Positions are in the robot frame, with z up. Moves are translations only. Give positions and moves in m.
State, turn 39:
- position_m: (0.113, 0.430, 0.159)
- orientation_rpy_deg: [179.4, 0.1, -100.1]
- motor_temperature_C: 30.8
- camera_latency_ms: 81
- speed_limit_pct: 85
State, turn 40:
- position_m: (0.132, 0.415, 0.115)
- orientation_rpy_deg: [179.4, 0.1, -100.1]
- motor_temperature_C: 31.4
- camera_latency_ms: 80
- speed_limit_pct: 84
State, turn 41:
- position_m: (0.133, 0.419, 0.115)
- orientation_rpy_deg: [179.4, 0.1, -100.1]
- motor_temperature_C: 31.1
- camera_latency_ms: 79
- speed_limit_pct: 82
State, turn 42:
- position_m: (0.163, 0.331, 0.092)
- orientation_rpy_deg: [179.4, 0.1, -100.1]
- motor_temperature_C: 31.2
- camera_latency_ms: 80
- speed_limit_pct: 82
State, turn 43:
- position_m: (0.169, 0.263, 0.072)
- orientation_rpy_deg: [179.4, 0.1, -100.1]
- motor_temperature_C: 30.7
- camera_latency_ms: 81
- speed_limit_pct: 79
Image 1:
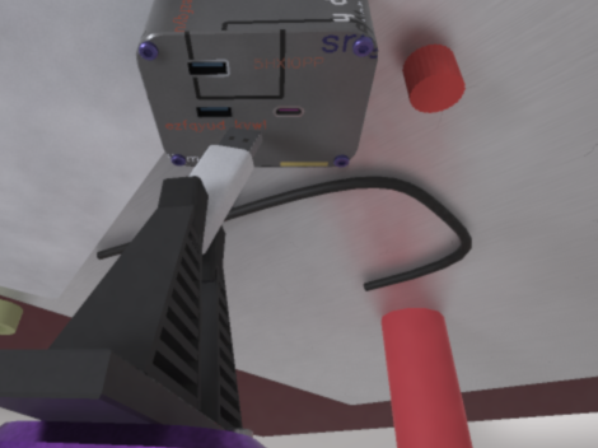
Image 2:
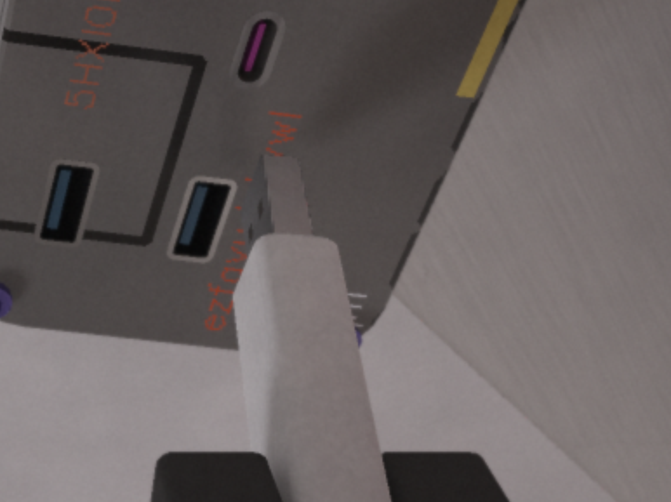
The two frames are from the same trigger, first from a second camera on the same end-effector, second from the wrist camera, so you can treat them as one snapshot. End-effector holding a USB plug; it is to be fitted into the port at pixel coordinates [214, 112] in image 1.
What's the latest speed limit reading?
79%
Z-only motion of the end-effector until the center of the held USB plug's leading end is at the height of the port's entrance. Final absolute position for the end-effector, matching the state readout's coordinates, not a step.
(0.169, 0.263, 0.065)
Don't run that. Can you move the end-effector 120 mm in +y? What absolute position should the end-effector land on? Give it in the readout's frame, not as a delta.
(0.169, 0.383, 0.072)
